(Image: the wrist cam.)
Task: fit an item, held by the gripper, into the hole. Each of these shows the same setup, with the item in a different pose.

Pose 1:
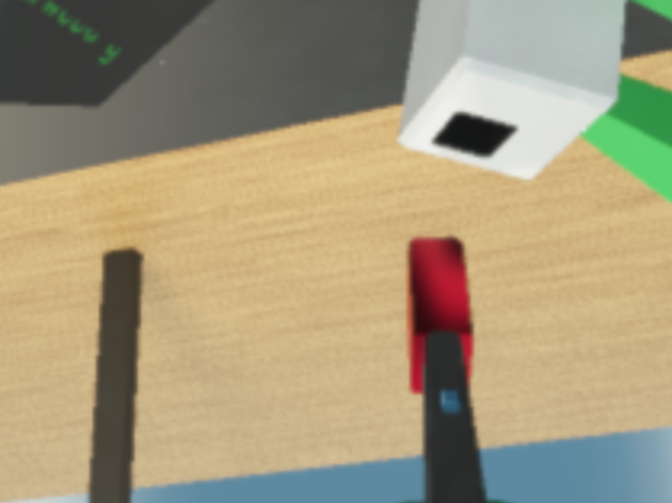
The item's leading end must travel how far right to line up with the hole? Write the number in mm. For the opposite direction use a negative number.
+3

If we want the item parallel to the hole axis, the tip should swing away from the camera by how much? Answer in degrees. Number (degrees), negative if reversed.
-27

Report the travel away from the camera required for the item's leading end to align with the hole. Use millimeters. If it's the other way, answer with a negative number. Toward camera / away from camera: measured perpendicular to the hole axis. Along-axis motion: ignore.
0
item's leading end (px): (433, 258)

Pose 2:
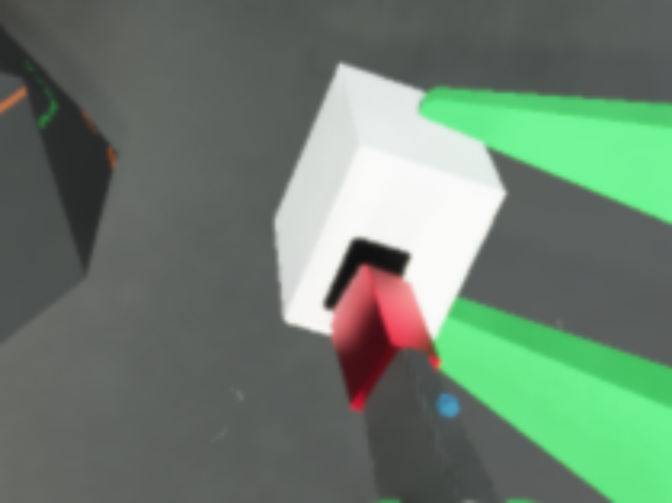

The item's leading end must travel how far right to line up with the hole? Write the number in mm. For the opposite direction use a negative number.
0

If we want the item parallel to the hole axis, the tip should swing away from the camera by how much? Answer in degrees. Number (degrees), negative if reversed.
+6
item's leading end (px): (366, 293)

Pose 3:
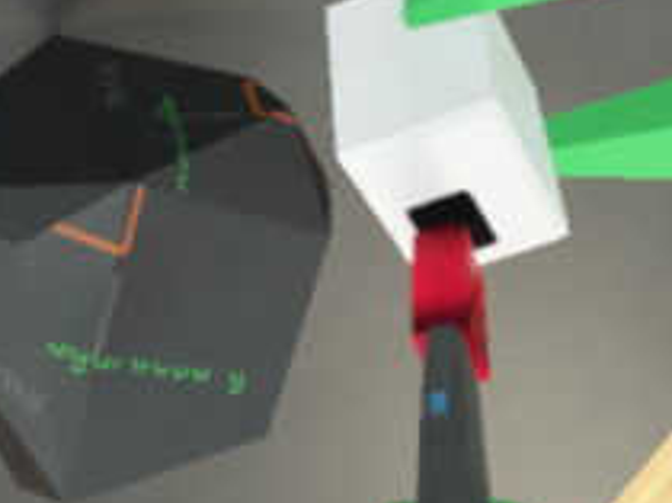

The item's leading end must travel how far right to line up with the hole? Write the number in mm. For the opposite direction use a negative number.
+1

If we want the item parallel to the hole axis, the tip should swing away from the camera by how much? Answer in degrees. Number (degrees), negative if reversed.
-3

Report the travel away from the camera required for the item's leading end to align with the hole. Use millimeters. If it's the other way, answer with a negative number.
-2
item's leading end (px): (447, 245)

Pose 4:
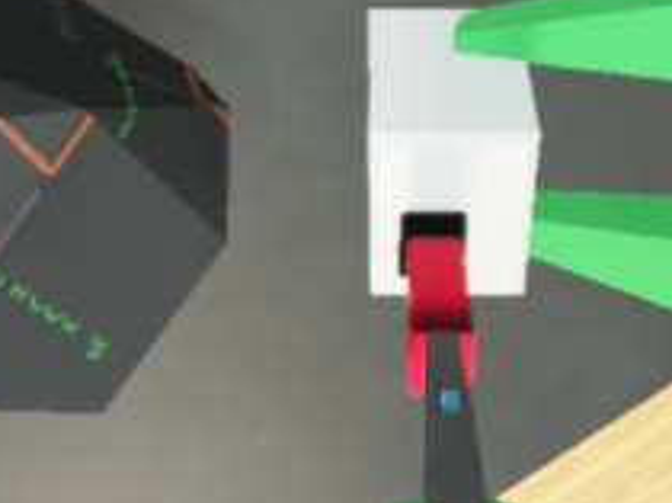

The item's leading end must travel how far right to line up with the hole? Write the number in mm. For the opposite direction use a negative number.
0

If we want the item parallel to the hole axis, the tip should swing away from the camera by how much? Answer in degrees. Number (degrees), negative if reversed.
0

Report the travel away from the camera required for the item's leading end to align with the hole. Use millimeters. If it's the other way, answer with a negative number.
0
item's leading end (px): (433, 258)

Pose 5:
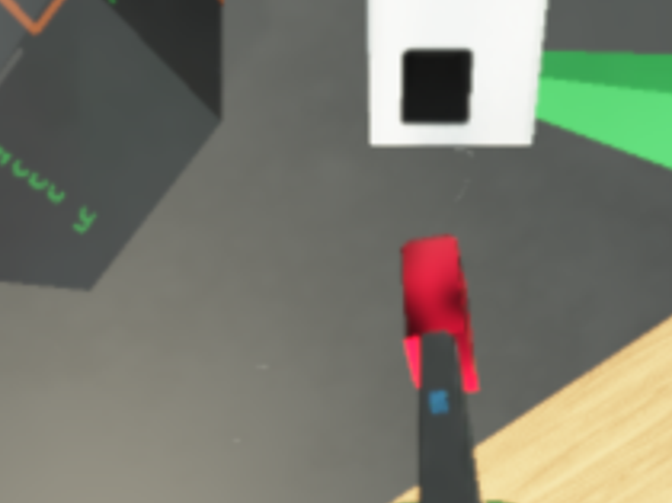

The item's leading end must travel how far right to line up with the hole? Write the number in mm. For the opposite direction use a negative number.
+2

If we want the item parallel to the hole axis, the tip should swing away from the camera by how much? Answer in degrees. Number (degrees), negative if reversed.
0

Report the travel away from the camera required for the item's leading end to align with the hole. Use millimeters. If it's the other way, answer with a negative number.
-23
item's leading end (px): (433, 258)

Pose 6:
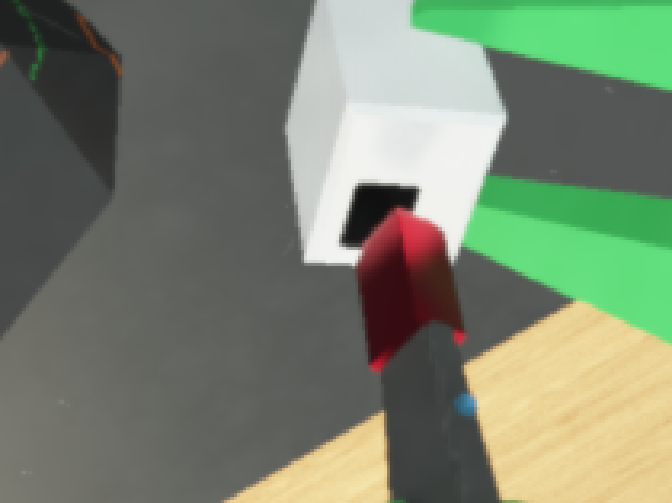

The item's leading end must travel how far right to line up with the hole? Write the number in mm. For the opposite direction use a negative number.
-2

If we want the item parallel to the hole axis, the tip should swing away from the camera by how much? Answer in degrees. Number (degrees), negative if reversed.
+5

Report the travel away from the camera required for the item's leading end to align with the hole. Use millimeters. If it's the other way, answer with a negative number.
+3
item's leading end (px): (397, 232)

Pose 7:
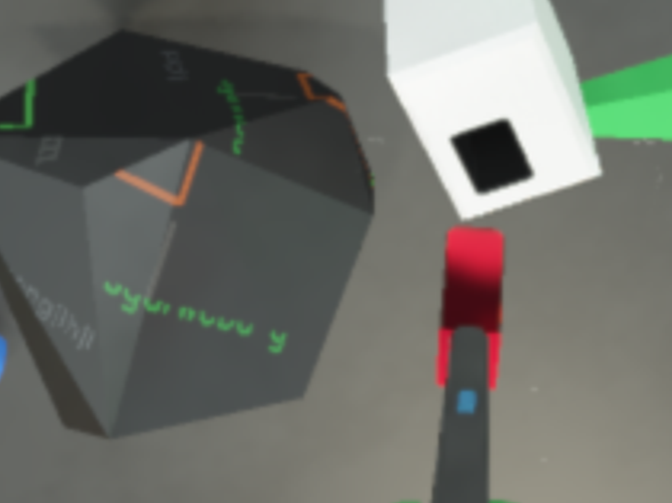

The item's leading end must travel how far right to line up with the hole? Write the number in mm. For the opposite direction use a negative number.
+4

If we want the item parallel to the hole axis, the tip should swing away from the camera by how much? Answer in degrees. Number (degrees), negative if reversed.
+2

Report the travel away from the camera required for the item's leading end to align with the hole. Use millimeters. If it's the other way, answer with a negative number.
-1
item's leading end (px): (474, 248)

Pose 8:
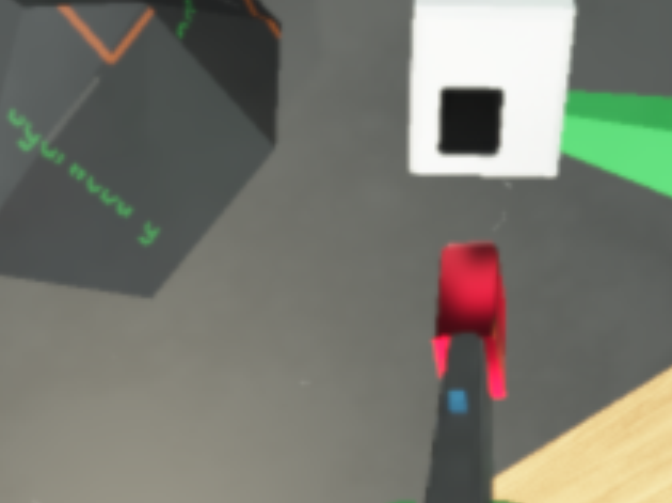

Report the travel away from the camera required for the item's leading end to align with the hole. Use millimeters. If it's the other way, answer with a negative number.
-10
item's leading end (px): (474, 265)
